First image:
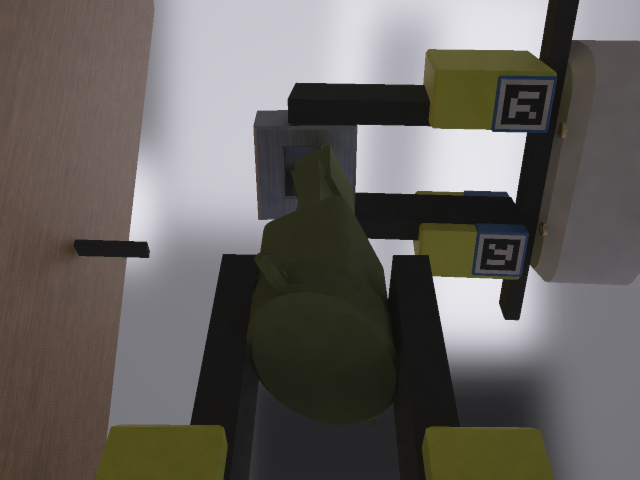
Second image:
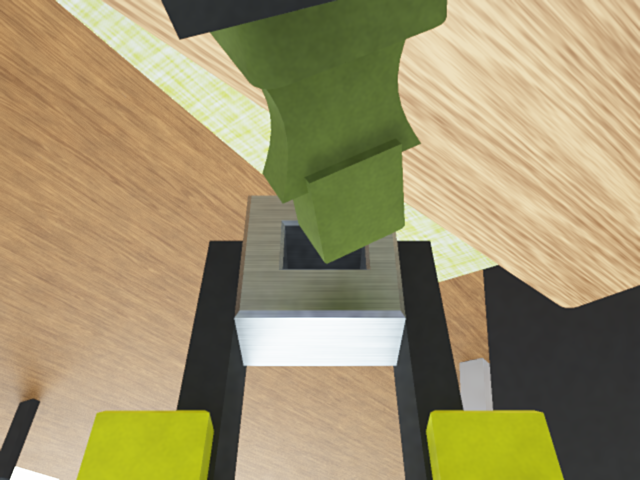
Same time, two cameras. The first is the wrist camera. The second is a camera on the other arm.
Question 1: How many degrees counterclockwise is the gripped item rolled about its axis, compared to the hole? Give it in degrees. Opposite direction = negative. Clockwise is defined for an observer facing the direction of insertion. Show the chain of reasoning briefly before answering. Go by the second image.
Across its tip, its midline runs from (313, 244) to (387, 211)
Matched to the hole, that would run from (309, 231) to (393, 223)
So it's rolled about 26° counterclockwise
Answer: 26
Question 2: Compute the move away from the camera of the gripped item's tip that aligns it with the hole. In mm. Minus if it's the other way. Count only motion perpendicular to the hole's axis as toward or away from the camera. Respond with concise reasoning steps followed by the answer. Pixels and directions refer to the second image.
The second image: tip at (351, 227), hole at (324, 244)
The first image: tip at (324, 172), hole at (302, 172)
Let g be the gap along the axis, d the offset away from the second image's camera, and s the offset to the right in the second image
s ≈ 5.2 mm
In the second image it looks 3.2 mm out along the axis: 0.65 g + 0.76 d - 0.02 s = 3.2
In the first image it looks 6.7 mm across the axis (right is positive): -1.0 d + 0.03 s = 6.7
Solving: g = 12.7 mm, d = -6.5 mm
Answer: 6.5
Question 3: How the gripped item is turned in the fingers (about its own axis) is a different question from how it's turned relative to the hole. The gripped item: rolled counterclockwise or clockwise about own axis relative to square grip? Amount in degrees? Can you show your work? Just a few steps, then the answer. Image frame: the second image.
Across its tip, its midline runs from (313, 244) to (387, 211)
Square in the fingers, that would run from (309, 231) to (393, 223)
So it's rolled about 26° counterclockwise
Answer: 26° counterclockwise
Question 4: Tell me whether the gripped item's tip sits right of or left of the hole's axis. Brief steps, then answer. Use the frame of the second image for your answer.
Tip at (351, 227), hole at (324, 244)
Gap along the axis ≈ 12.9 mm
Pushed straight in, it lands at (348, 269)
Its miss has a component of 25.1 px right
Scale that way ≈ 4.81 px/mm
Offset = 25.1 / 4.81 = 5.2 mm
Answer: right
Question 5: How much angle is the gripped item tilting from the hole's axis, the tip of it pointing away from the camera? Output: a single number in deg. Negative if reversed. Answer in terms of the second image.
-1
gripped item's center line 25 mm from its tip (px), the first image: (324, 216)
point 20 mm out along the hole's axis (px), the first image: (302, 196)
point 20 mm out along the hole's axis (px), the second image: (325, 174)
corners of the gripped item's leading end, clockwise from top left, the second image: (301, 226), (373, 194), (402, 228), (326, 263)
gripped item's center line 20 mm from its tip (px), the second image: (339, 143)
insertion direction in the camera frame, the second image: [0.00, 0.65, 0.76]
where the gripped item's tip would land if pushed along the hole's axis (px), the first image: (323, 158)
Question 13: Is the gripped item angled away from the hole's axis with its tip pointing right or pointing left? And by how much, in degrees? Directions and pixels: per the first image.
2° right
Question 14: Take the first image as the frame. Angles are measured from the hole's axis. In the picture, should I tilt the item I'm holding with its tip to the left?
Yes
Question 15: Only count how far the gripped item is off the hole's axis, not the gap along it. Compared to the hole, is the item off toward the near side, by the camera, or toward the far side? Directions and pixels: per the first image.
Toward the near side, 4.7 mm.
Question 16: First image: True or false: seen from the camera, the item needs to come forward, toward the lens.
False
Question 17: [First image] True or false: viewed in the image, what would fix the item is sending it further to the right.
False
